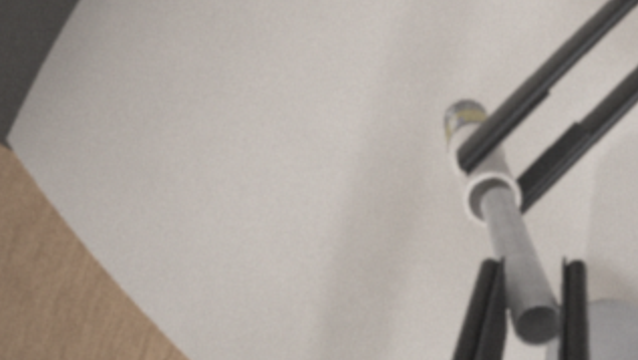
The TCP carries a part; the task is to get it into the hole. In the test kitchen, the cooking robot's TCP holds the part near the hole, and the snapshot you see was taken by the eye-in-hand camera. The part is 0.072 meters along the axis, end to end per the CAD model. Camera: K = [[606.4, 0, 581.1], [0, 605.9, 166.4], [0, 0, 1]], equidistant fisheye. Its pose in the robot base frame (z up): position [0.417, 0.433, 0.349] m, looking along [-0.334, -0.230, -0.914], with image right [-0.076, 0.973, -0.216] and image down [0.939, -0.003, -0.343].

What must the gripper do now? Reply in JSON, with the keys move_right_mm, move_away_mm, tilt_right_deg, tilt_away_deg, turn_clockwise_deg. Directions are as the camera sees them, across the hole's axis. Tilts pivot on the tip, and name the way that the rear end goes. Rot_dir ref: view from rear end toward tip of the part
{"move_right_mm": -1.5, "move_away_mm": 1.2, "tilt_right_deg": 1, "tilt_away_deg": 0, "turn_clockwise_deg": 0}
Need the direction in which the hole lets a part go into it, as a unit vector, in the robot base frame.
[-0.57, -0.46, -0.69]
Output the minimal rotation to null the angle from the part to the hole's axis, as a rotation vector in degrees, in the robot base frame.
[-1, 0, 0]
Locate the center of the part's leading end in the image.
[498, 204]
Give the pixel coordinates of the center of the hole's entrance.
[492, 200]
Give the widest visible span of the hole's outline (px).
48
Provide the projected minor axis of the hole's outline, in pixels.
45
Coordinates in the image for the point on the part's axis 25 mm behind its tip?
[508, 235]
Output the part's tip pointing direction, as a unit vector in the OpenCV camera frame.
[-0.24, -0.29, 0.93]
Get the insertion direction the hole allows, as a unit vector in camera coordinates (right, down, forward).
[-0.25, -0.29, 0.92]
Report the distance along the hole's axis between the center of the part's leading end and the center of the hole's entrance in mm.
8 mm
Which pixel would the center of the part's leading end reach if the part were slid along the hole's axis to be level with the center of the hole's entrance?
[495, 195]
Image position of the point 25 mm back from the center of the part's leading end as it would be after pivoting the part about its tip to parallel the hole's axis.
[509, 235]
